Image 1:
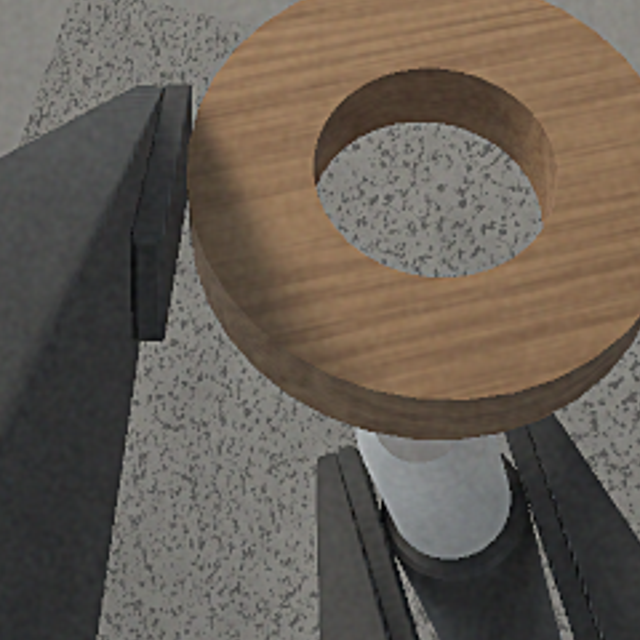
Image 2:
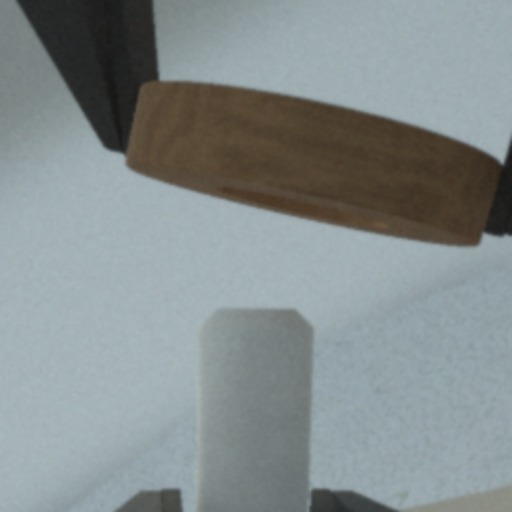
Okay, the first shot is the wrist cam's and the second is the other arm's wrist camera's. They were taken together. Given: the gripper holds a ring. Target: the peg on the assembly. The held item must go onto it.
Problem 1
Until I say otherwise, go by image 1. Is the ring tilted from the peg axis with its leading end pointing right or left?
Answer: left

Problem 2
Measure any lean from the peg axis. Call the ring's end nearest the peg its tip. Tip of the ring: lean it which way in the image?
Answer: Right

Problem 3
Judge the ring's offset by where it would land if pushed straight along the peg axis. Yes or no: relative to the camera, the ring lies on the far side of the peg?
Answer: Yes

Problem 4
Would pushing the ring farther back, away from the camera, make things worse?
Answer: Yes

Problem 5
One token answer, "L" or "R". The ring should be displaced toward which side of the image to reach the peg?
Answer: L

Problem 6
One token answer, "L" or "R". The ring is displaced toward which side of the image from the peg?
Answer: R
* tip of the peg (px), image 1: [419, 418]
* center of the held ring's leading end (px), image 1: [426, 219]
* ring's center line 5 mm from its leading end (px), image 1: [431, 190]
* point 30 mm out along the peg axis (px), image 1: [365, 273]
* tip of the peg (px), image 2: [256, 308]
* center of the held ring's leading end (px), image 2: [300, 207]
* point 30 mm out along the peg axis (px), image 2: [262, 8]
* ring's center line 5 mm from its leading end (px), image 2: [310, 163]
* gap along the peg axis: 11.4 mm
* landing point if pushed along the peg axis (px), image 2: [297, 307]
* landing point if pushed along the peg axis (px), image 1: [442, 275]

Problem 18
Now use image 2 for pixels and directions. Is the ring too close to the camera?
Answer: No.

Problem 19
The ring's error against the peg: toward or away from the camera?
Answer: Away

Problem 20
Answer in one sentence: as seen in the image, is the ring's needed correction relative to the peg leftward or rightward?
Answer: Its needed correction is leftward.

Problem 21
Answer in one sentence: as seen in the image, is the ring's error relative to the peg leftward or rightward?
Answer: Its error is rightward.

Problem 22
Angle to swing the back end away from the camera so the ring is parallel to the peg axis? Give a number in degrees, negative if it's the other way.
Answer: 1
